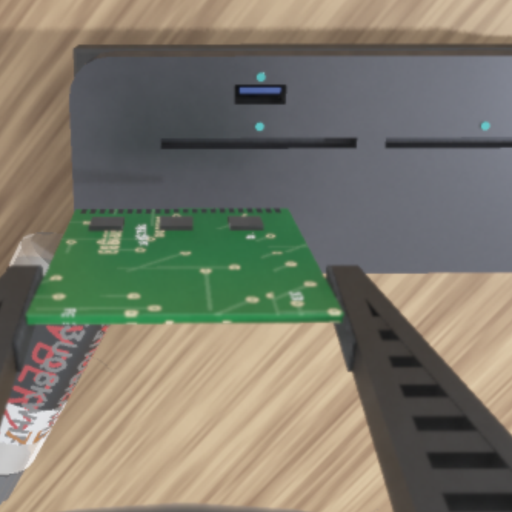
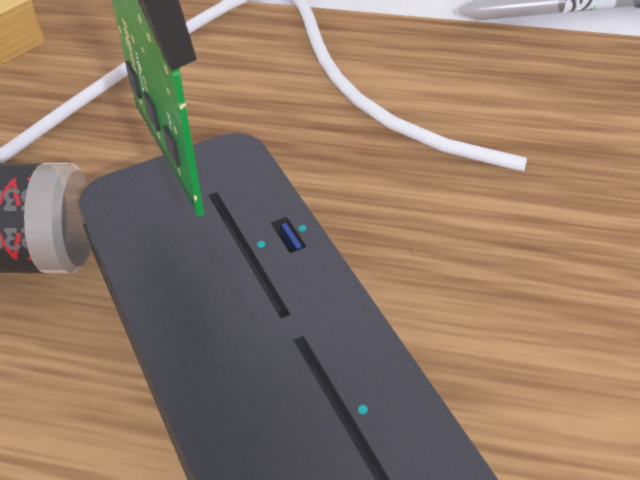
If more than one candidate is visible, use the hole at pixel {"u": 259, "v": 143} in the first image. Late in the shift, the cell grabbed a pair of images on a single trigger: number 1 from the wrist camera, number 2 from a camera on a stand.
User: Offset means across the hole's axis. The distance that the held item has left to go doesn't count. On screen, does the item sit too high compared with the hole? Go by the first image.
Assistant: No
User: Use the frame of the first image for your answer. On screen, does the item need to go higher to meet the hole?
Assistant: Yes
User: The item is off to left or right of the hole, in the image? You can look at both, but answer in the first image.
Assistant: Left
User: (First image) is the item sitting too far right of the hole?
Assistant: no
